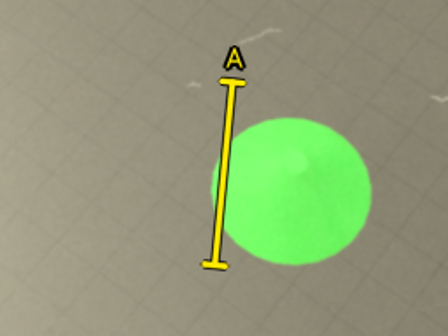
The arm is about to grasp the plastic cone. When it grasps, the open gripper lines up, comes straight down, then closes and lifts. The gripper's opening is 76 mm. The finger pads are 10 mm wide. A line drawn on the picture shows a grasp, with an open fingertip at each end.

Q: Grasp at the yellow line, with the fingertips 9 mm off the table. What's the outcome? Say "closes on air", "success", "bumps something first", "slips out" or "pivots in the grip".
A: closes on air
